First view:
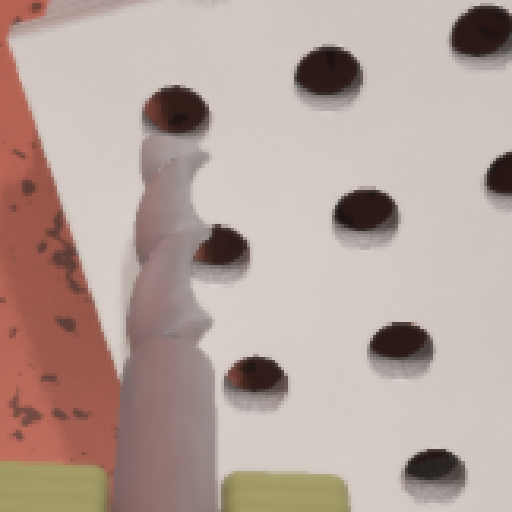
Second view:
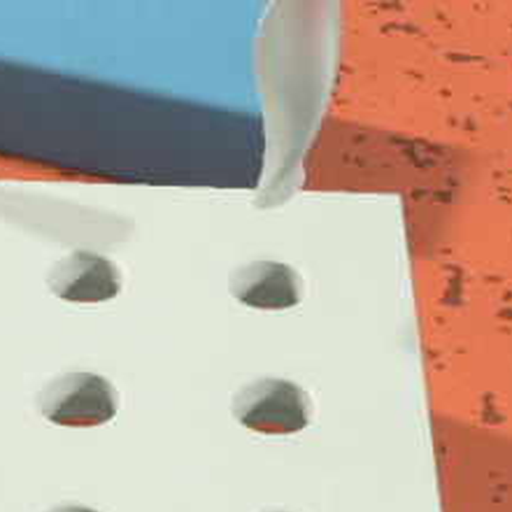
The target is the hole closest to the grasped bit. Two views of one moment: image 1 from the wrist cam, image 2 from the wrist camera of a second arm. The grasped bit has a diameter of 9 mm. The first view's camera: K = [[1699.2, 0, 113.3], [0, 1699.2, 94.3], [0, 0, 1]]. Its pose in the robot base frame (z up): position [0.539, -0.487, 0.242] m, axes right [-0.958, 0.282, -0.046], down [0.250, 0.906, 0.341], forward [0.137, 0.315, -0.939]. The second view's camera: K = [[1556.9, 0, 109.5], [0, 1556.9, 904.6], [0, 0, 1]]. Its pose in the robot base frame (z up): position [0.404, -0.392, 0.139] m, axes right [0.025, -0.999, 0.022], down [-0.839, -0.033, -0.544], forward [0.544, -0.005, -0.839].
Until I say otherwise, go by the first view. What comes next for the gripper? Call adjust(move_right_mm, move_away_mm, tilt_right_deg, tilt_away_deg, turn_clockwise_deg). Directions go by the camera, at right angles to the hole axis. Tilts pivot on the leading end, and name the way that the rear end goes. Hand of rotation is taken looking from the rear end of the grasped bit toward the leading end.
adjust(-0.1, 0.0, 0, 0, 0)
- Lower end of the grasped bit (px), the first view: [175, 151]
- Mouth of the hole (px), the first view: [176, 118]
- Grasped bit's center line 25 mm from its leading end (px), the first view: [173, 232]
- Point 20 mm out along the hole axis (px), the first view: [174, 175]
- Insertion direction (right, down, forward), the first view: [0.05, -0.34, 0.94]
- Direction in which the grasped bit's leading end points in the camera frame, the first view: [0.05, -0.34, 0.94]
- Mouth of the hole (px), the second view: [267, 282]
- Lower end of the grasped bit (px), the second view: [279, 188]
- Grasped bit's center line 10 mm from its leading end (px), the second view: [290, 99]
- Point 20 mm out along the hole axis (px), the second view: [288, 115]
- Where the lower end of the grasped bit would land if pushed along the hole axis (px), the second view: [267, 282]
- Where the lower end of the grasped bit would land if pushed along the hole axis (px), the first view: [176, 119]
